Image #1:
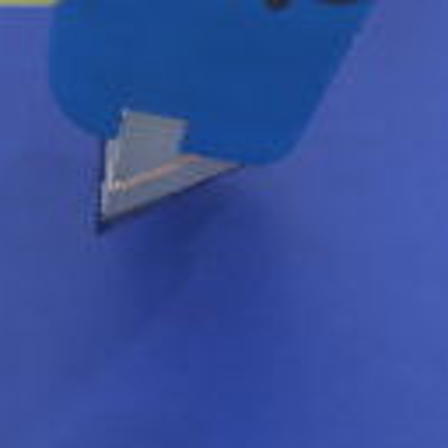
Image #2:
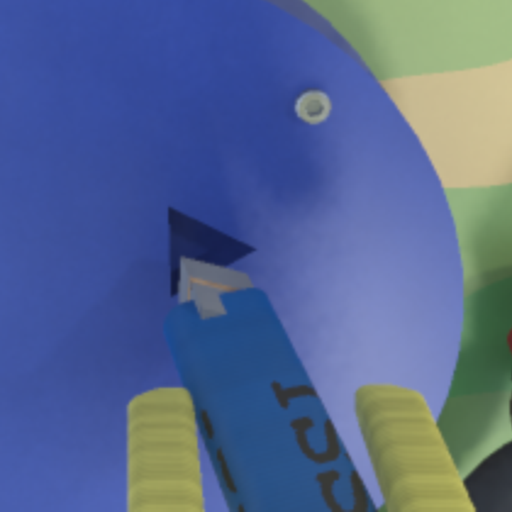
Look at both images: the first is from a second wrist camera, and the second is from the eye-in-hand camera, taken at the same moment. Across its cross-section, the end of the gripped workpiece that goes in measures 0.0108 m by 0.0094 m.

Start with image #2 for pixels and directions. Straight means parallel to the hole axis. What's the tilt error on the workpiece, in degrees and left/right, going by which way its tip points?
13° left
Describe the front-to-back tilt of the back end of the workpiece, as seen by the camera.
Leaning away from the camera
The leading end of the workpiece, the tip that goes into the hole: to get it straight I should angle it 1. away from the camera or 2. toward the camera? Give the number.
1
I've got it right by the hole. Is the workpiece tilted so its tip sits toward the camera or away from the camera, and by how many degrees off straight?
Tip toward the camera, 15°
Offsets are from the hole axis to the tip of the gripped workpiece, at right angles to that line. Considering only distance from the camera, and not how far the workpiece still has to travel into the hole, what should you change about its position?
Move it closer to the camera
